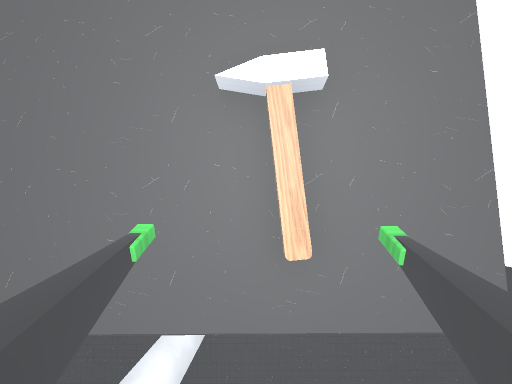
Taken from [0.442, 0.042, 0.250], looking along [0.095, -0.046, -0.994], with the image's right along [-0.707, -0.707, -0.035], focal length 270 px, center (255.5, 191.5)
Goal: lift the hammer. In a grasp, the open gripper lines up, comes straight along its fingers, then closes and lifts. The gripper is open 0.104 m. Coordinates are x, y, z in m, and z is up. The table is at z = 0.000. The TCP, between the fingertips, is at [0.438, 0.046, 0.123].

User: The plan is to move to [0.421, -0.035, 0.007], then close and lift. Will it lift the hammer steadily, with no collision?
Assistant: No

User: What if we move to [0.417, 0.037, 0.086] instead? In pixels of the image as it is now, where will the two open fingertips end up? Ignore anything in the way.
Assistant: [215, 242] and [390, 243]

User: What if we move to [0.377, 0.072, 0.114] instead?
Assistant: [209, 358] and [430, 364]
